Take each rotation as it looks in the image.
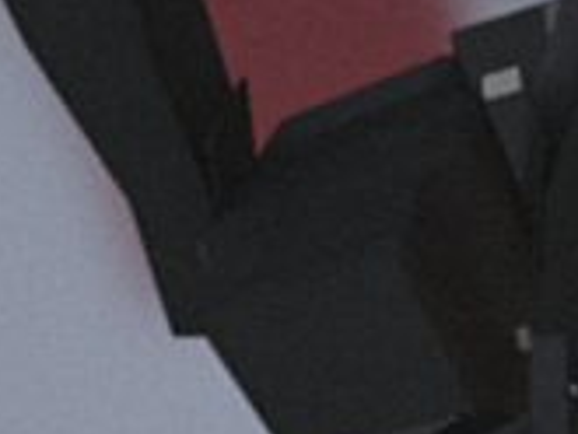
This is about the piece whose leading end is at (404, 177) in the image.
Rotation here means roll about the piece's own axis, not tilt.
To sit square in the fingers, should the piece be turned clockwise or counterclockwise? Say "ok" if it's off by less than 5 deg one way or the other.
Clockwise

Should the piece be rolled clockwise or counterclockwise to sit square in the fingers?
Clockwise
